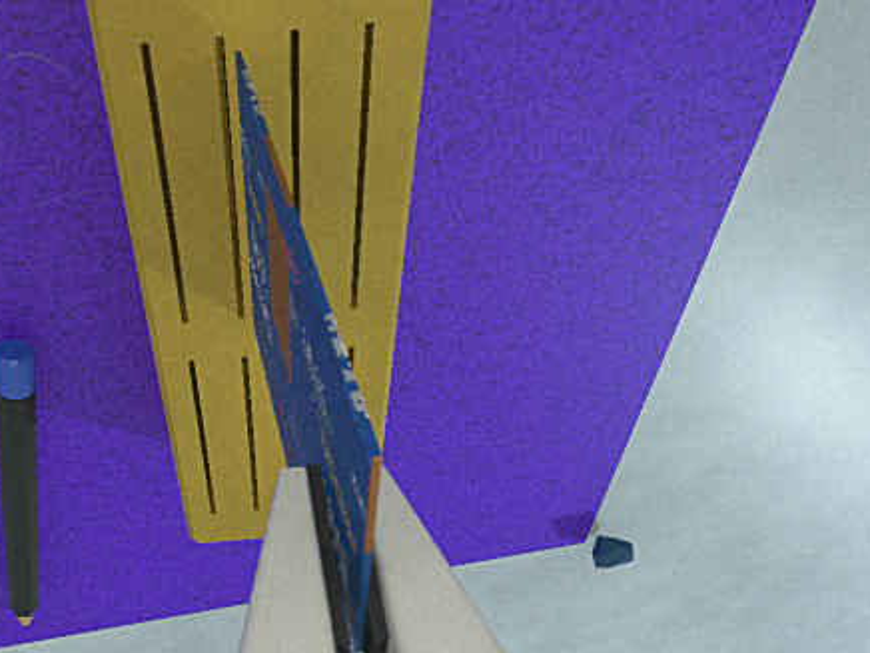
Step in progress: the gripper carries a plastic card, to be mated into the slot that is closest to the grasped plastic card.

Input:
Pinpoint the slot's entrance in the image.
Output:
(232, 197)
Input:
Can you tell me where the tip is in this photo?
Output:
(247, 208)
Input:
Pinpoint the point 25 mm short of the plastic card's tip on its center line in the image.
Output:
(270, 290)
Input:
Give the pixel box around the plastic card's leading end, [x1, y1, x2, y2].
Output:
[235, 59, 257, 321]
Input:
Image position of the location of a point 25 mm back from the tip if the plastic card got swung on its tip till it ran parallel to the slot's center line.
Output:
(257, 292)
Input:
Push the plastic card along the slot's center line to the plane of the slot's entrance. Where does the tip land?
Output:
(247, 203)
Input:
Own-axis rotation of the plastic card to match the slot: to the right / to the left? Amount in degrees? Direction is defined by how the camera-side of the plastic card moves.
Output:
0.2 degrees right
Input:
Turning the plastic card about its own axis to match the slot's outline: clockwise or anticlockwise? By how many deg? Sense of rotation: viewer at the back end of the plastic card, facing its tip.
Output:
0.2 degrees clockwise
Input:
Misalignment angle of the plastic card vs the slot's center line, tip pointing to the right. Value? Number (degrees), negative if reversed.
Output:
-4.8
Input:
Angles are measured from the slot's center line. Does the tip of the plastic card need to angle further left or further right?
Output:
Further right
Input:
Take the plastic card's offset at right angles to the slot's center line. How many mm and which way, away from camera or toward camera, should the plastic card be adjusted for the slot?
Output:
1.5 mm toward the camera.
